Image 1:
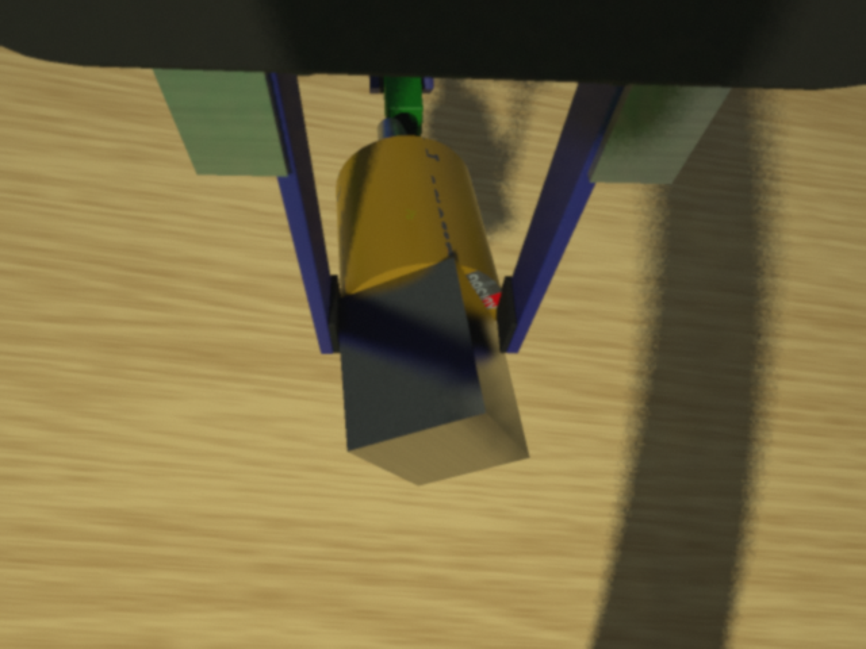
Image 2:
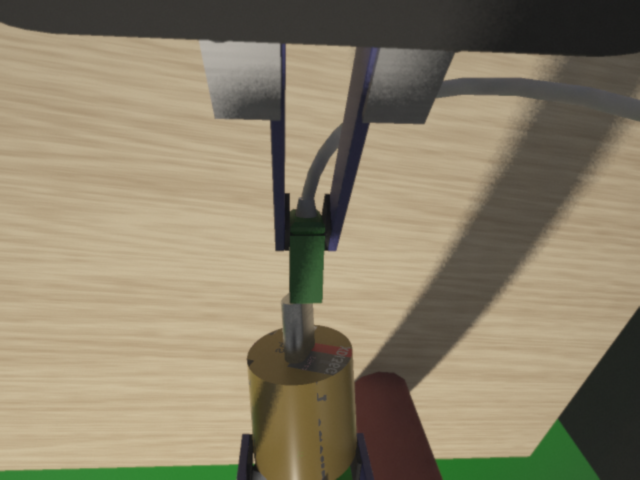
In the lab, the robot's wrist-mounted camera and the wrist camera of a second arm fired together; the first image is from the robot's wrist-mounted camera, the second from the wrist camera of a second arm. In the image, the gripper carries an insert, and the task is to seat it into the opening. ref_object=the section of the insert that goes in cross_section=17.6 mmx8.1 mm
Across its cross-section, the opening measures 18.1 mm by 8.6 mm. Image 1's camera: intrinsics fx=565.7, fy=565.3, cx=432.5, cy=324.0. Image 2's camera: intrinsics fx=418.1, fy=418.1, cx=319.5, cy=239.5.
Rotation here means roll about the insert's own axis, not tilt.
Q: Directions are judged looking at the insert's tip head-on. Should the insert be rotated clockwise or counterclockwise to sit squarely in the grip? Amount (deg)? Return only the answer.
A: counterclockwise, 25°

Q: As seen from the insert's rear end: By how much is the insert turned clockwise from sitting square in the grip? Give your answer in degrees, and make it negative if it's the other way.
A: -25
